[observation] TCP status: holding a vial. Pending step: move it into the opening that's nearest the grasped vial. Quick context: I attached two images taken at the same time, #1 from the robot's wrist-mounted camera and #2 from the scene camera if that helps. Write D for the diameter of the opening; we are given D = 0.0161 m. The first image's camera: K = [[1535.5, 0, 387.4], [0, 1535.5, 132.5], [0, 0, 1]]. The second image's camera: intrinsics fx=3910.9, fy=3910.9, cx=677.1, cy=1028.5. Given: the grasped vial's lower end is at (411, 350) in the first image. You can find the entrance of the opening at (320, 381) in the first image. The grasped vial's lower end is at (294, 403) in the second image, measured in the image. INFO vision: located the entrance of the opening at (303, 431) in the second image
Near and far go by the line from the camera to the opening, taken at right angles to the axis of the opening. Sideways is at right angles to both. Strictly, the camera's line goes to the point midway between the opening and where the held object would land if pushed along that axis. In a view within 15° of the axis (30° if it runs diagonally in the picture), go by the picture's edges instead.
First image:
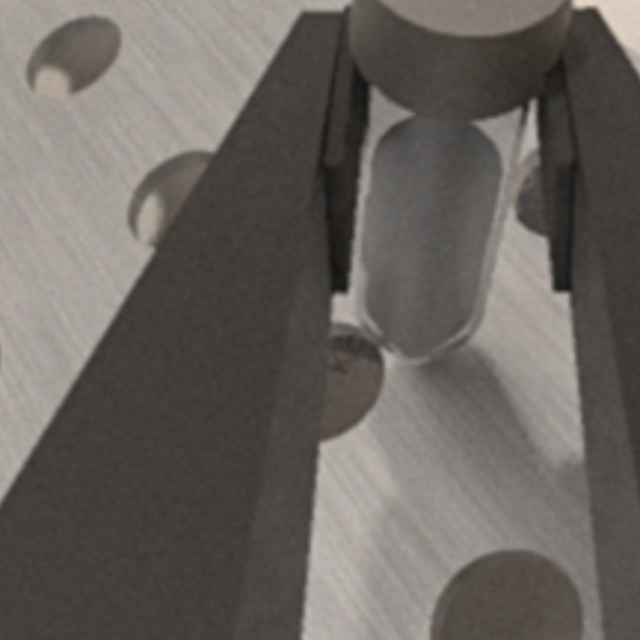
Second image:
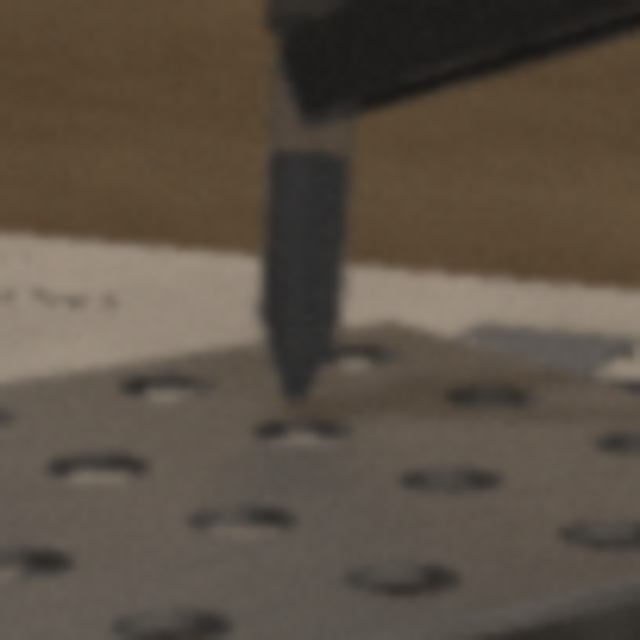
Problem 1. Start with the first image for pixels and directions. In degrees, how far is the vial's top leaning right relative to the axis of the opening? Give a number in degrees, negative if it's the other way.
16

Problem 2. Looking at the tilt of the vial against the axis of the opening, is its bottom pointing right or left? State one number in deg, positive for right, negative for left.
-16

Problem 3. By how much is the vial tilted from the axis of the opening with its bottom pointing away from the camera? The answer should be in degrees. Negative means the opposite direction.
17

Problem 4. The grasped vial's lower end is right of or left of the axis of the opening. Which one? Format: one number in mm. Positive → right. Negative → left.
10.7

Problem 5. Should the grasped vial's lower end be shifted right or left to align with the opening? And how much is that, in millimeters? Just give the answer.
left, 10.7 mm
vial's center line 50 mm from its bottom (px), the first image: (446, 102)
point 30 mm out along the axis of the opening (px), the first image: (214, 242)
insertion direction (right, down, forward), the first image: [0.33, 0.60, 0.73]
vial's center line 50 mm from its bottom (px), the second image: (314, 92)
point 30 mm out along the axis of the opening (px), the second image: (300, 240)
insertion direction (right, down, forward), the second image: [-0.02, 0.92, 0.38]
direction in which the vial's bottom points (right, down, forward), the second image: [-0.07, 1.00, 0.00]
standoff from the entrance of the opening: 1.7 mm
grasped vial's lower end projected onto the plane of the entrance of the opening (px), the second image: (294, 413)
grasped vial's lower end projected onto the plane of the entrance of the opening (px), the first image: (416, 357)

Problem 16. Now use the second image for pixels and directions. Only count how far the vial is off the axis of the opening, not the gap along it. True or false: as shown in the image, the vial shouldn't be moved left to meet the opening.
True
